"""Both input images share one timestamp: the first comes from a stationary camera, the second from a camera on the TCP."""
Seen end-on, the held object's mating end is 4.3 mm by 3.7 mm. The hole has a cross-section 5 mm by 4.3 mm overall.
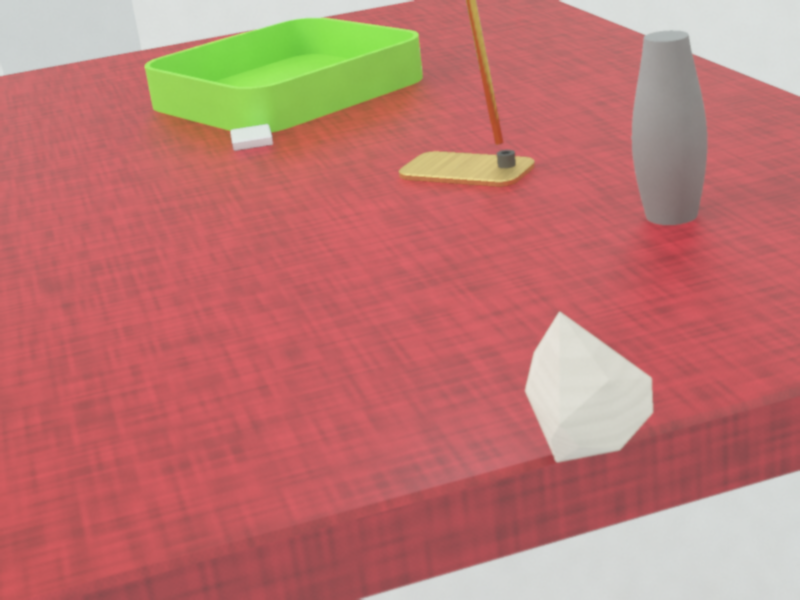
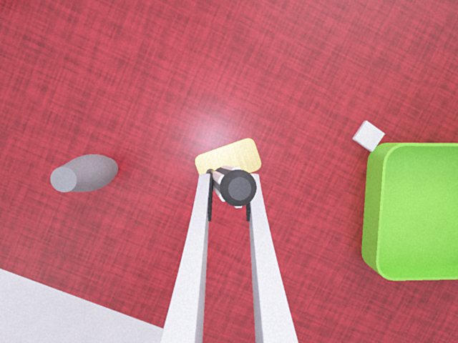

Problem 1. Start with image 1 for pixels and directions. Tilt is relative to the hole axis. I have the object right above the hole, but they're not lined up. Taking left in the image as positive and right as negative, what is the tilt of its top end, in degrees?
6°
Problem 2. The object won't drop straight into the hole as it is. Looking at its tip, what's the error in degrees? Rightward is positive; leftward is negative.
+6°
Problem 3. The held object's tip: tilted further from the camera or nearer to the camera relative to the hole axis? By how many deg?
nearer, 1°
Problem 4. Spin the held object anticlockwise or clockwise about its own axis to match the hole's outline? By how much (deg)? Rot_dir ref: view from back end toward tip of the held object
Can't tell exactly from this view: somewhere between 10° clockwise and 39° anticlockwise. A closer look or another angle would help.
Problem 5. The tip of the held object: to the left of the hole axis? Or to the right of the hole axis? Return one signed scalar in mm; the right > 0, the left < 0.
-2.5
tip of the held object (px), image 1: (499, 143)
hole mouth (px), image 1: (505, 152)
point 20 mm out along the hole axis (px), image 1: (502, 109)
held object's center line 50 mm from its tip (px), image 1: (477, 35)
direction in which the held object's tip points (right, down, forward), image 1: [0.22, 0.89, 0.39]
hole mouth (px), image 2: (210, 173)
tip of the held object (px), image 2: (212, 172)
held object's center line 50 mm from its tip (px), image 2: (217, 175)
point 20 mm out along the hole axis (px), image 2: (210, 176)
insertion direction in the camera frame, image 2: [-0.06, -0.11, 0.99]
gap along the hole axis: 4.5 mm
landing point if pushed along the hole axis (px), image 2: (212, 171)
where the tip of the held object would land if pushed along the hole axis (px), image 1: (500, 153)
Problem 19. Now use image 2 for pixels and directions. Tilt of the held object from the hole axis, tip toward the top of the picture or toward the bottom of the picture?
down
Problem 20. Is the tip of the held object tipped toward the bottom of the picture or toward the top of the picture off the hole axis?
down
